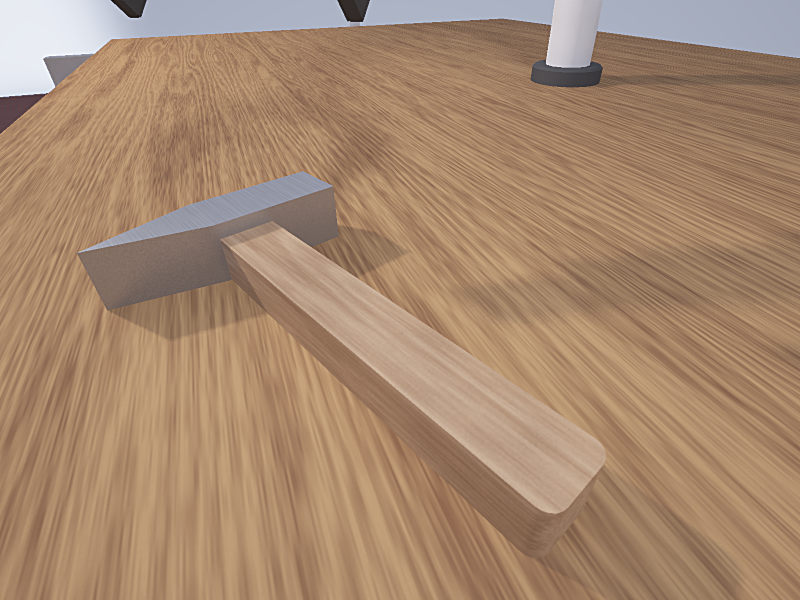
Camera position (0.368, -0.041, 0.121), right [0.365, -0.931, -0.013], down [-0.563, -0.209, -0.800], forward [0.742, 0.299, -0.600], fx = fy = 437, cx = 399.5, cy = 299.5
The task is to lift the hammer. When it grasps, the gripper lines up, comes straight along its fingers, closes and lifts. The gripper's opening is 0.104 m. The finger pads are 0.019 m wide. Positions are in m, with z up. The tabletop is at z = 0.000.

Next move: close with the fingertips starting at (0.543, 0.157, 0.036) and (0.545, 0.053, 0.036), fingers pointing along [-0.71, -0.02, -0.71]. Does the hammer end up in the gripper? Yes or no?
No
